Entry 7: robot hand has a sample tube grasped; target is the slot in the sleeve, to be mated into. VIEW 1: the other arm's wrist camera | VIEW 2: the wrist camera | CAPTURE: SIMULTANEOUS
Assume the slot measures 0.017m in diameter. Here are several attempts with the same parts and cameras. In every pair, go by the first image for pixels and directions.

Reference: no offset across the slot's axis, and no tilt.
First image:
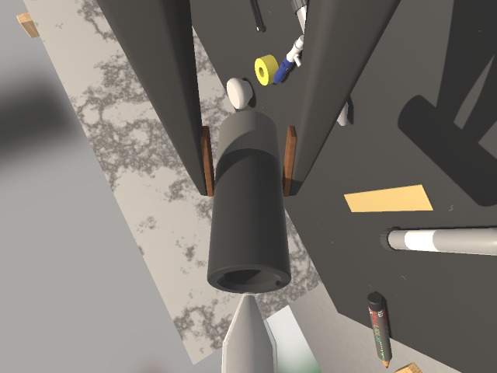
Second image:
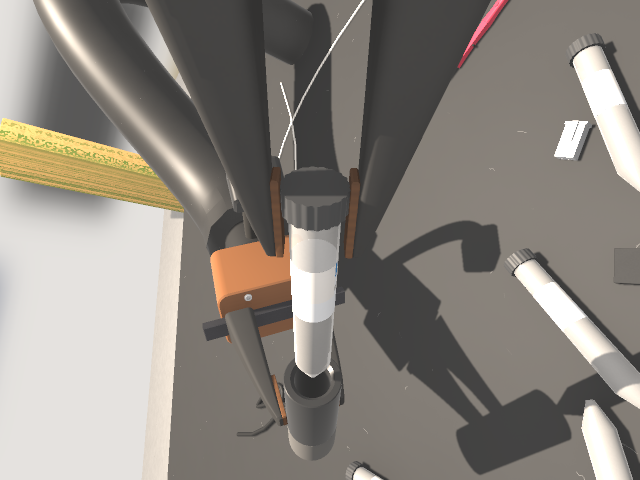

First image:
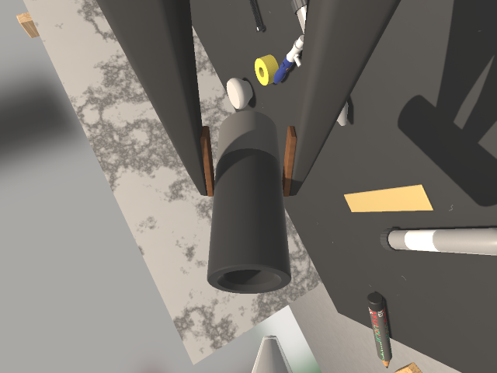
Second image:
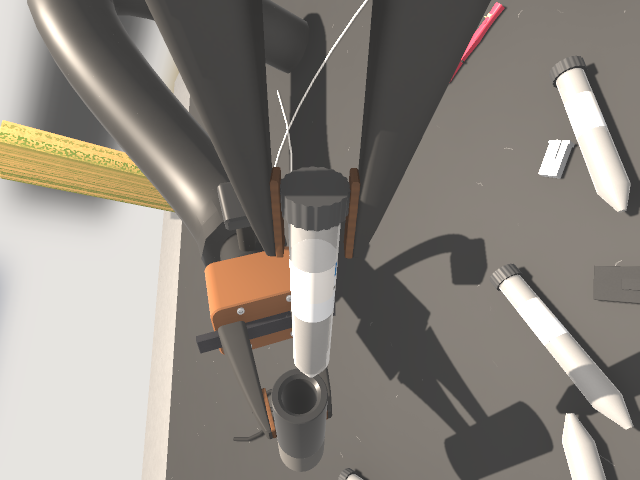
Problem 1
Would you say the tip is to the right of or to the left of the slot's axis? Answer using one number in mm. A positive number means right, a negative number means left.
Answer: 5.8

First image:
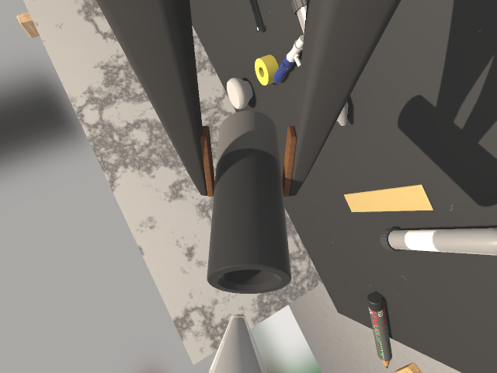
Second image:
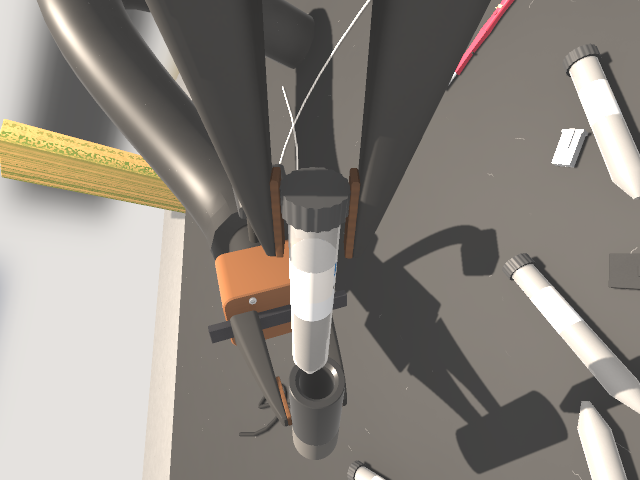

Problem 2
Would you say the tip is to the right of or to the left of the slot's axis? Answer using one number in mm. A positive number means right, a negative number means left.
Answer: -3.3

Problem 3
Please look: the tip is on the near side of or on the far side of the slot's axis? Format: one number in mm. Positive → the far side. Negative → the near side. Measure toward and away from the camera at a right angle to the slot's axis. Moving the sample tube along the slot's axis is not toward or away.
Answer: -0.5

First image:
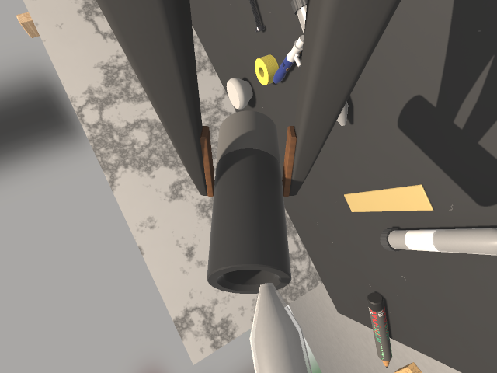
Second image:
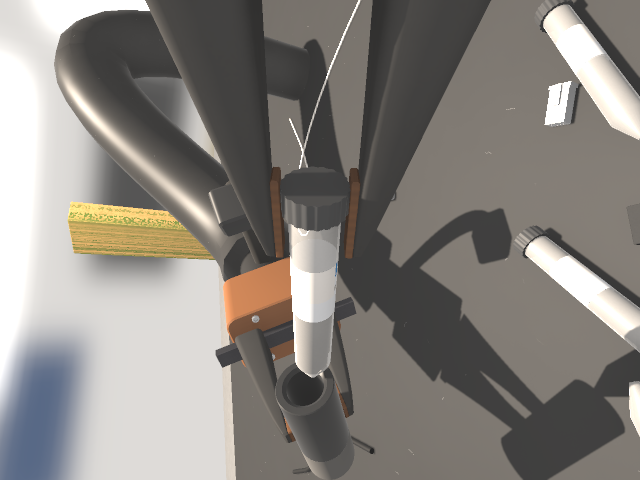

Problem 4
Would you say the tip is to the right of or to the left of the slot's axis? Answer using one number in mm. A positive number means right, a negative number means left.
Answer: 5.3

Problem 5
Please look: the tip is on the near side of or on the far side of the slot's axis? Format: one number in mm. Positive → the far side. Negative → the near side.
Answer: -2.5

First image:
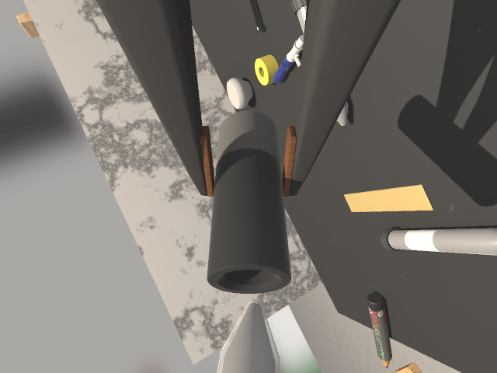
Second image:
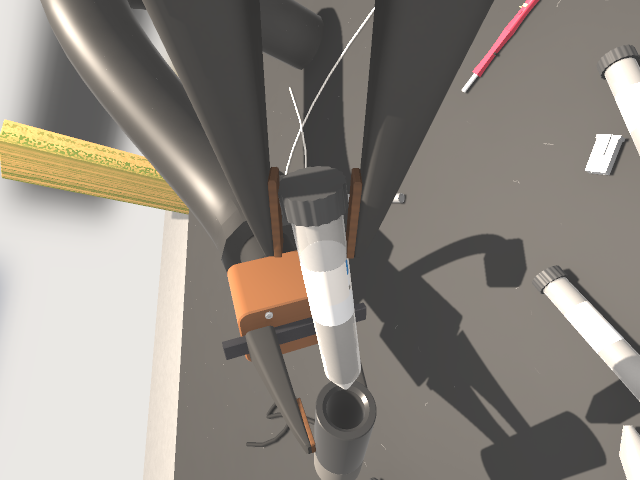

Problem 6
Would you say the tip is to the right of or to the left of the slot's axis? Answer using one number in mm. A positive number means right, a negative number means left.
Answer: 1.8

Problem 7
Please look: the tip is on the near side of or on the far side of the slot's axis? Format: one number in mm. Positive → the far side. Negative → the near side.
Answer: -5.7

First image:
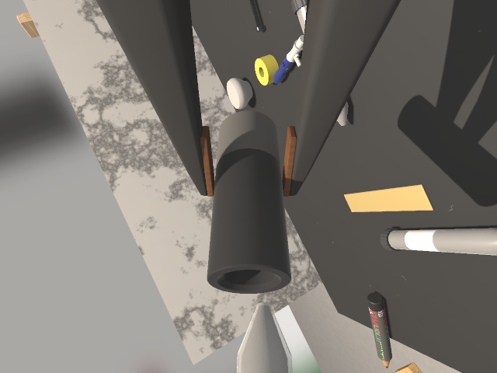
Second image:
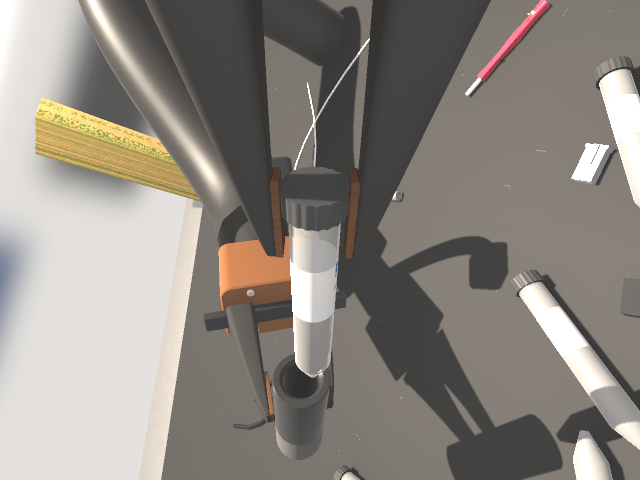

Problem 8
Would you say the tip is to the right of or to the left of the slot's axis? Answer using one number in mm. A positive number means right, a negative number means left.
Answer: 4.5

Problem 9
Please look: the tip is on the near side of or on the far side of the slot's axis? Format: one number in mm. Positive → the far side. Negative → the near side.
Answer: 2.1
